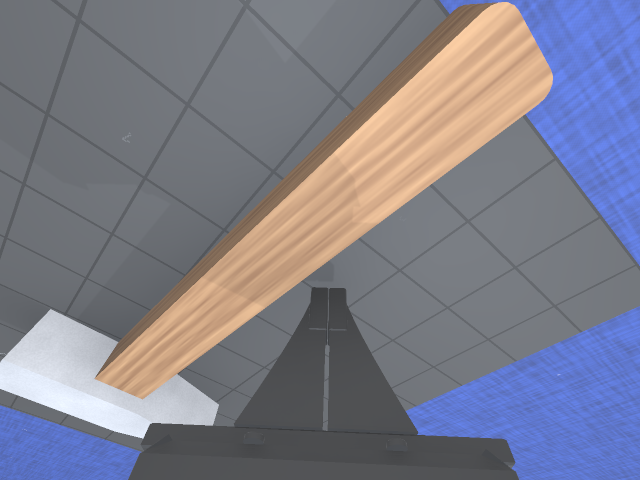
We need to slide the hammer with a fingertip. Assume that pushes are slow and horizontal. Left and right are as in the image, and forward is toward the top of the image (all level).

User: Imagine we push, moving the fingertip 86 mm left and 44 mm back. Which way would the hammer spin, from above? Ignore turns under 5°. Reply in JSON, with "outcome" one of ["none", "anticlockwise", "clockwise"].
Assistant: {"outcome": "anticlockwise"}

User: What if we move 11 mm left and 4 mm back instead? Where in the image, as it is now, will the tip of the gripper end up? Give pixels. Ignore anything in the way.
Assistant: [302, 302]

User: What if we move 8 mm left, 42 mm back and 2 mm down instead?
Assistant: [311, 351]

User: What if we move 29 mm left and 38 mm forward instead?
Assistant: [246, 215]

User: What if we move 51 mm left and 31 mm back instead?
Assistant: [219, 338]

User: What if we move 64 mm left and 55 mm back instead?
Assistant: [202, 367]
